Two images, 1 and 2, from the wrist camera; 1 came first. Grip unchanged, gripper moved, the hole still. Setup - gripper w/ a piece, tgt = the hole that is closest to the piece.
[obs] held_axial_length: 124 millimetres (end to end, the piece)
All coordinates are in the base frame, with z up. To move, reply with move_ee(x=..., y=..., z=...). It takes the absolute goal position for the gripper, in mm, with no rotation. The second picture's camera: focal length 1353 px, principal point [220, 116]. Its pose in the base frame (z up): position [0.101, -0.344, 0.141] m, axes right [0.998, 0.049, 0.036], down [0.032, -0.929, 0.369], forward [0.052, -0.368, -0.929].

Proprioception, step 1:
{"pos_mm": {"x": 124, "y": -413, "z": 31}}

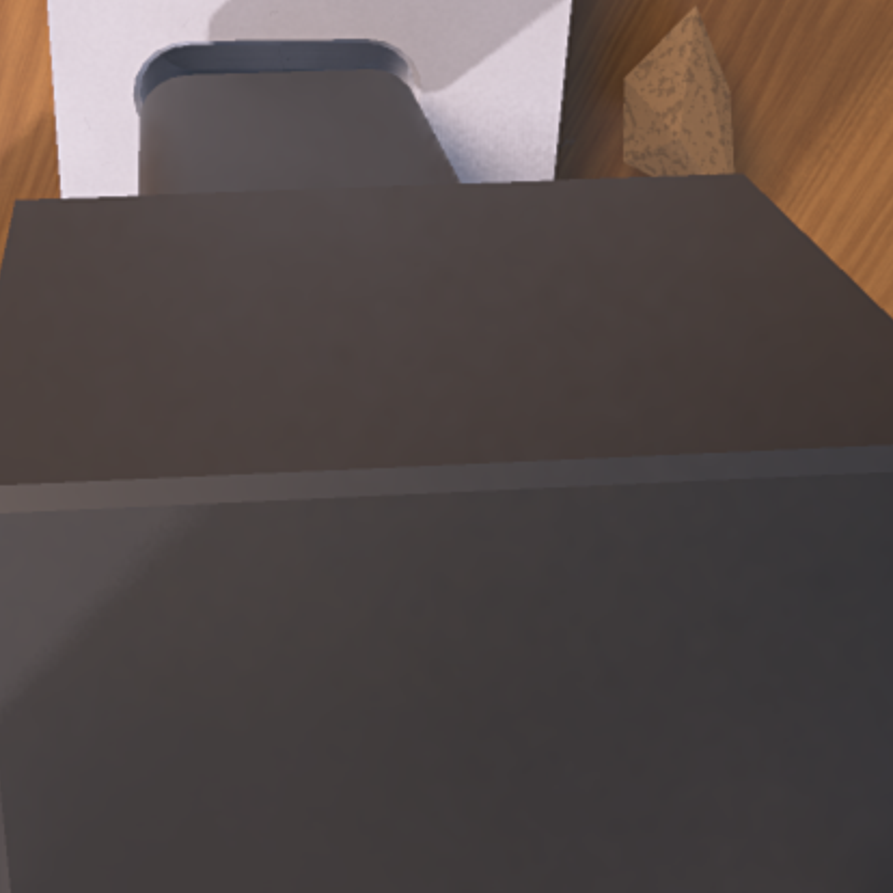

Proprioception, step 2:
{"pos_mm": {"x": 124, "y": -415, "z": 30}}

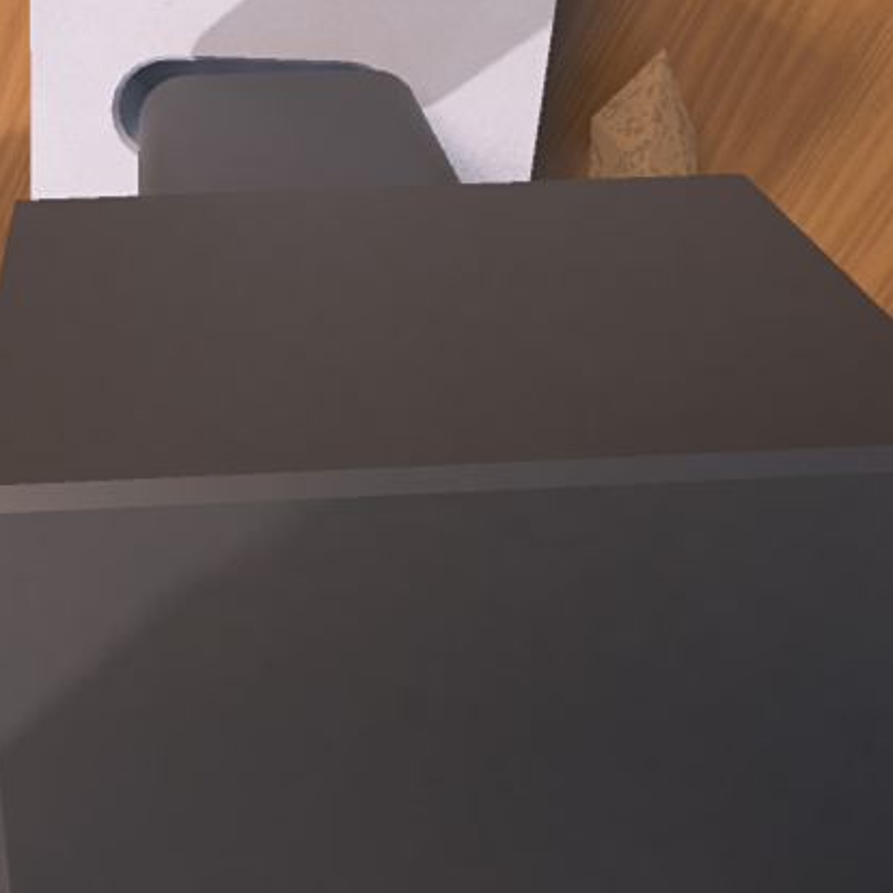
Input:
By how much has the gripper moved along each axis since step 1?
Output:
{"x": 0, "y": -2, "z": -1}
